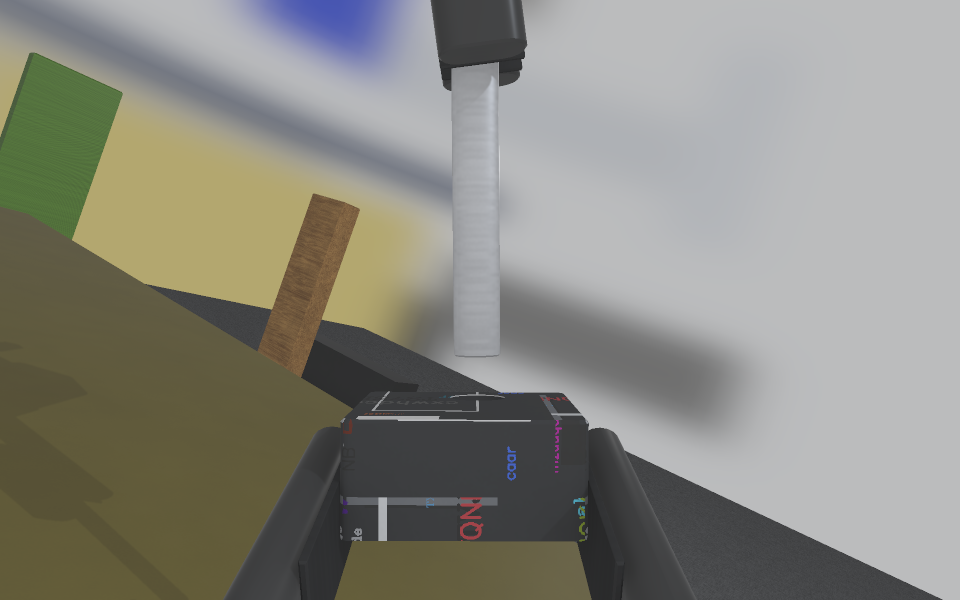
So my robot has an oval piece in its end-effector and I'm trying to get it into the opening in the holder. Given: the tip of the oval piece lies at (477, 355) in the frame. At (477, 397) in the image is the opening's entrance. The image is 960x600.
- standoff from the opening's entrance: 9 mm
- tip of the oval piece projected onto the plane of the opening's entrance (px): (476, 393)
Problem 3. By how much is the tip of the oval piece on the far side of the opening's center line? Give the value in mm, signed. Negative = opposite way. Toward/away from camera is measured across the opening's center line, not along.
5
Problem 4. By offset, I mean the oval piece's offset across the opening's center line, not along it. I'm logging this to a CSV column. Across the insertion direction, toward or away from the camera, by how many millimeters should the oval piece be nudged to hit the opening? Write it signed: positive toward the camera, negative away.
5
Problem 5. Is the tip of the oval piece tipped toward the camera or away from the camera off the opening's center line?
away
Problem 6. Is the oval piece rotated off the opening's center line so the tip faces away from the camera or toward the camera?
away
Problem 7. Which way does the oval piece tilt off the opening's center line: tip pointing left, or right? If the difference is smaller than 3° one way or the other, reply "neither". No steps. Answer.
neither
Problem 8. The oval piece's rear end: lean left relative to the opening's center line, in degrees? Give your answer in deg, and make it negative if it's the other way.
1
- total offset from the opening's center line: 5 mm
